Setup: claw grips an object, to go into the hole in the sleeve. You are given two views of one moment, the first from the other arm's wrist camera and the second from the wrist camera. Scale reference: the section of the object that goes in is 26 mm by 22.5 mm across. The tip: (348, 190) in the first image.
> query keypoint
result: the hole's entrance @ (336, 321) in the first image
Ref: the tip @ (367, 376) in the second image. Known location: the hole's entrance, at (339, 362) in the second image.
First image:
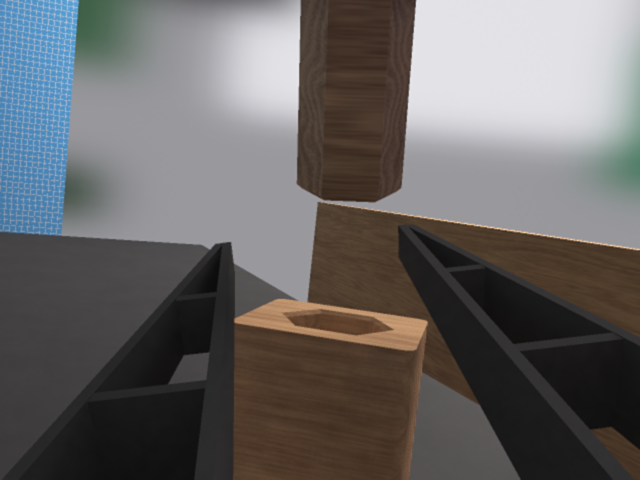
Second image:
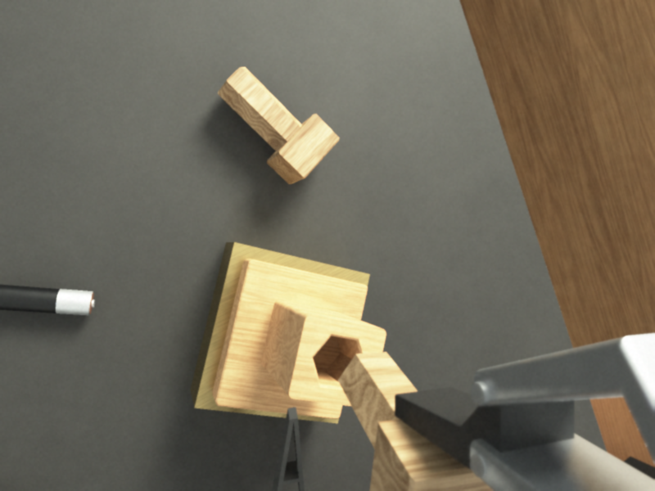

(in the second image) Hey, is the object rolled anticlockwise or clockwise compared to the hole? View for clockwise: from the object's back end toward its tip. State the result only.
Anticlockwise
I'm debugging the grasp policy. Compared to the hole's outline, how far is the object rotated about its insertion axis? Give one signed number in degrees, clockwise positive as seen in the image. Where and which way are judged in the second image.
-13.4°
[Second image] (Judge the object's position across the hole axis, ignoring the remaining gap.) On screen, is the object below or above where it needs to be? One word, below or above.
above
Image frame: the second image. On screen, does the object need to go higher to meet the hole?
No
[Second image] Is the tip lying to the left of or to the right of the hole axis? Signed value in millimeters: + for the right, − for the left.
0
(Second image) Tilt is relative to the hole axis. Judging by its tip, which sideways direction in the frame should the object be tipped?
Left
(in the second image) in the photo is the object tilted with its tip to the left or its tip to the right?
right
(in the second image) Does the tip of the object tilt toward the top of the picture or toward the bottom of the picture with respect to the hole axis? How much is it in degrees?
Up, 15.2°
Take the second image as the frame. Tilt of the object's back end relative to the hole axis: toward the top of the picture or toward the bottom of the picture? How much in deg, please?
Down, 15.2°
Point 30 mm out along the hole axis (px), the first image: (349, 201)
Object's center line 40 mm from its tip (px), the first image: (357, 19)
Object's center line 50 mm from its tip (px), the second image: (422, 460)
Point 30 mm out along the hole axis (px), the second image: (365, 379)
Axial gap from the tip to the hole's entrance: 33 mm
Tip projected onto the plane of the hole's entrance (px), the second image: (338, 358)
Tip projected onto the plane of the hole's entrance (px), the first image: (334, 319)
